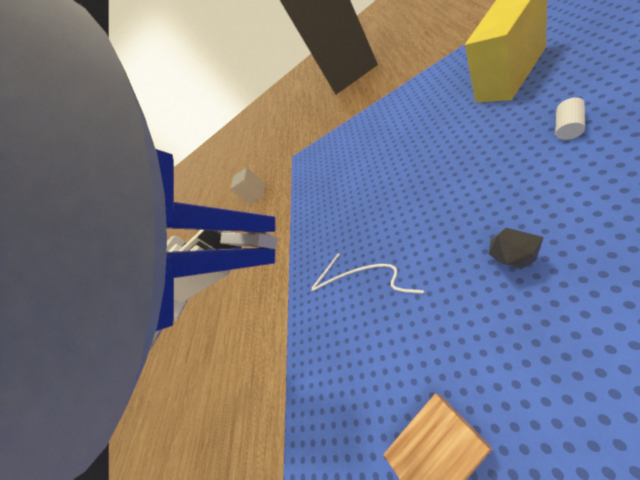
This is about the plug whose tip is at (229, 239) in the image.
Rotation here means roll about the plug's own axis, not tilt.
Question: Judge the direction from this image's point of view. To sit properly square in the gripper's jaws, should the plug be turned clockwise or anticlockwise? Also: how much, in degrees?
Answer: Anticlockwise, 7.1°
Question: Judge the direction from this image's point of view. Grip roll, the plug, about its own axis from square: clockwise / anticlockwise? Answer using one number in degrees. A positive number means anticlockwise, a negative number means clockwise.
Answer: -7.1
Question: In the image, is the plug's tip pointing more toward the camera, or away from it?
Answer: Away
